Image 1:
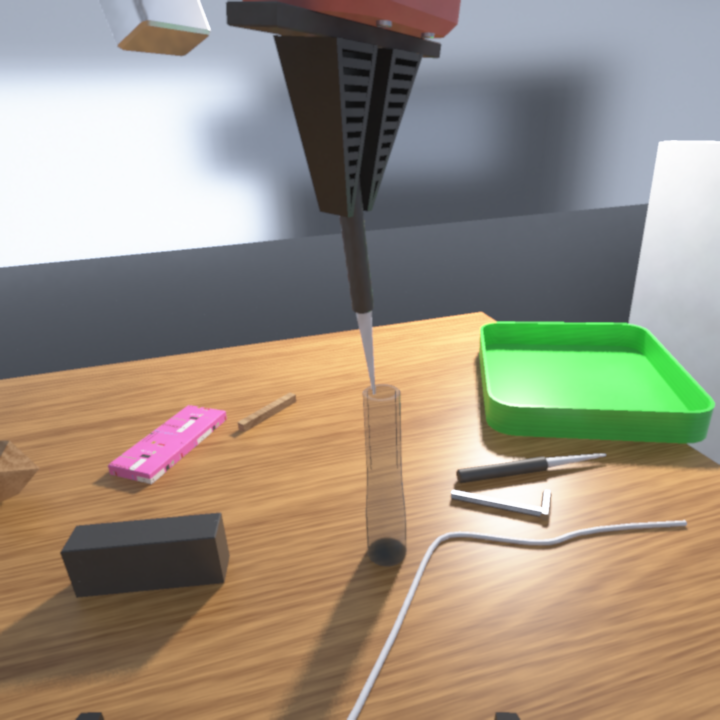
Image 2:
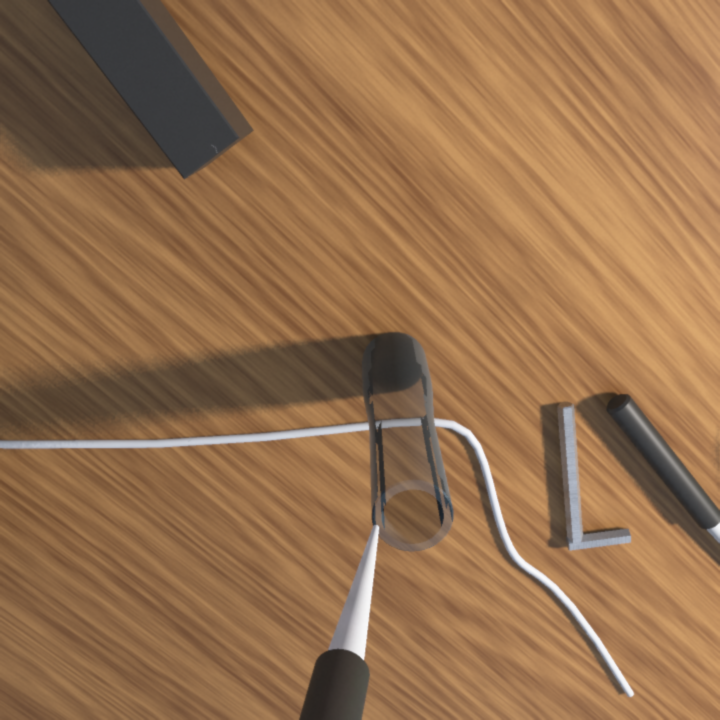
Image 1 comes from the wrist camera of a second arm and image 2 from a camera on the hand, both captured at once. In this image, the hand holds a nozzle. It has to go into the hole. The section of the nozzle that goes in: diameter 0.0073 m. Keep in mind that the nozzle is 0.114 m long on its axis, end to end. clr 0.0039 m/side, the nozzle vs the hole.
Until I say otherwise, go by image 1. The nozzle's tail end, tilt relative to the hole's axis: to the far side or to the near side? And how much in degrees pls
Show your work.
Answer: Tip at (374, 393)
50 mm back along its center line: (362, 304)
If it were straight, that would be at (370, 299)
The difference has a component of 4.2 px to the near side
At about 0.66 px/mm, that's 4.2 / 0.66 = 6.4 mm
Its tail end leans asin(6.4 / 50) = 7° that way, so its tip points to the far side
Answer: 7° to the near side

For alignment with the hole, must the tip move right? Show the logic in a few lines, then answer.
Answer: Tip at (374, 393), hole at (381, 392)
Gap along the axis ≈ 3.4 mm
Pushed straight in, it lands at (374, 399)
Its miss has a component of 7.3 px left
Scale that way ≈ 1.93 px/mm
Offset = 7.3 / 1.93 = 3.8 mm
Answer: Yes

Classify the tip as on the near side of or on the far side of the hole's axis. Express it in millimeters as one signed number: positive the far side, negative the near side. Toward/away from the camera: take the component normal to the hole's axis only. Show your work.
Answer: Image 1: tip at (374, 393), hole at (381, 392)
Image 2: tip at (375, 527), hole at (412, 517)
Let g be the gap along the axis, d the offset away from image 1's camera, and s the offset to the right in image 1
s ≈ -3.8 mm
In image 1 it looks -0.7 mm out along the axis: 0.89 g + 0.46 d = -0.7
In image 2 it looks -9.0 mm across the axis (right is positive): 0.92 d + 0.38 s = -9.0
Solving: g = 3.5 mm, d = -8.2 mm
Answer: -8.2

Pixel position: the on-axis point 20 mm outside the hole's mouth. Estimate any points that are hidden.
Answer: (380, 357)

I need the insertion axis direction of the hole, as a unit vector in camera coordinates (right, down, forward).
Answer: [0.05, 0.91, 0.41]

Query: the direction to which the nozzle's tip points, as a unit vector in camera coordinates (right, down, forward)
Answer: [0.12, 0.85, 0.52]

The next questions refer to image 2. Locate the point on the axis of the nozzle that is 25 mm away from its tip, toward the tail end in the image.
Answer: (360, 592)

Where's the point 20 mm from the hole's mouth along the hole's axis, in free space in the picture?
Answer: (418, 565)

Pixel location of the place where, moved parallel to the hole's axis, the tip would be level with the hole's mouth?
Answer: (375, 519)

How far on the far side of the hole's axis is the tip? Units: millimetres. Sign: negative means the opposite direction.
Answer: 0.0
